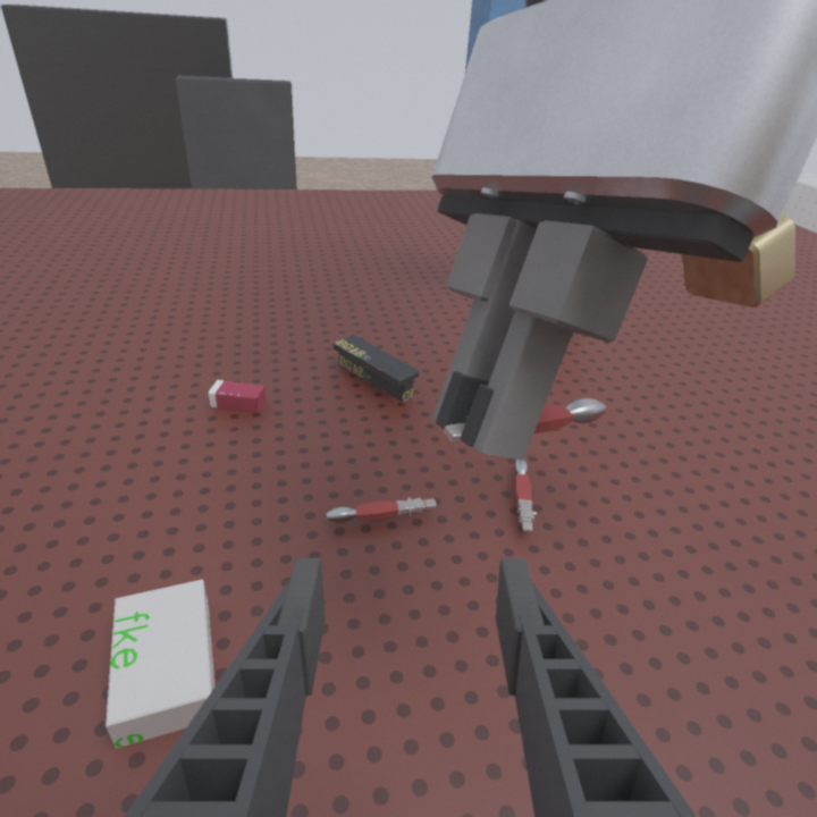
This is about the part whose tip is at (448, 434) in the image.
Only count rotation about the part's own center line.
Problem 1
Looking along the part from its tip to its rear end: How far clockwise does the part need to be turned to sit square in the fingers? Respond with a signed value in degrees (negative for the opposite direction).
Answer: -12
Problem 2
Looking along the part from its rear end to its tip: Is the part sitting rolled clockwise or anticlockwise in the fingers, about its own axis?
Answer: Anticlockwise
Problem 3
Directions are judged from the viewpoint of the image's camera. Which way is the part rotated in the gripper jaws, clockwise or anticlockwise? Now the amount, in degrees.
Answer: Clockwise, 12°
